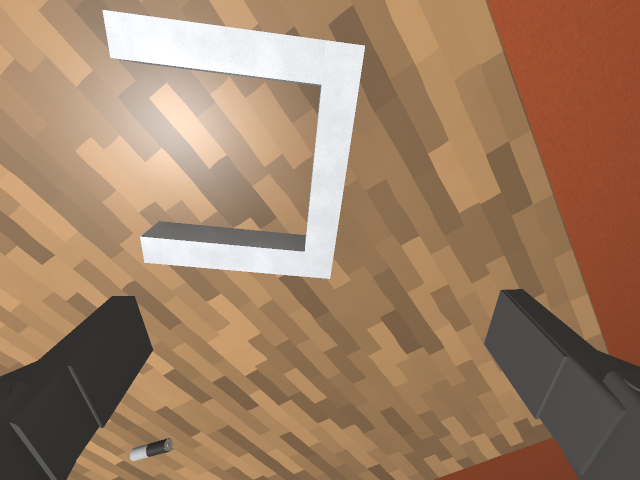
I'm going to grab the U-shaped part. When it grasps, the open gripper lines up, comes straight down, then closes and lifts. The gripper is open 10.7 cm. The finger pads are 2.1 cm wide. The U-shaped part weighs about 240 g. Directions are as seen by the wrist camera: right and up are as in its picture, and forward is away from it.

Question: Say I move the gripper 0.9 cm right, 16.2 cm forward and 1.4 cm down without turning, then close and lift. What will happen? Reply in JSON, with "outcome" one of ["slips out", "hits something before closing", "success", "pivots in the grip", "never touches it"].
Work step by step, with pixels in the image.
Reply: Open fingertips: (266, 287) and (392, 284)
Their height above the table: 1.7 cm
Way in: clear.
Between the pads: nothing. They close 0.5 cm to the side of it.
Answer: {"outcome": "never touches it"}

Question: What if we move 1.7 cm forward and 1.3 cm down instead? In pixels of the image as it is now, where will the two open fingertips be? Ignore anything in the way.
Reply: (172, 345) and (464, 340)

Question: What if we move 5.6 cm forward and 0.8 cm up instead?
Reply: (211, 276) and (426, 272)
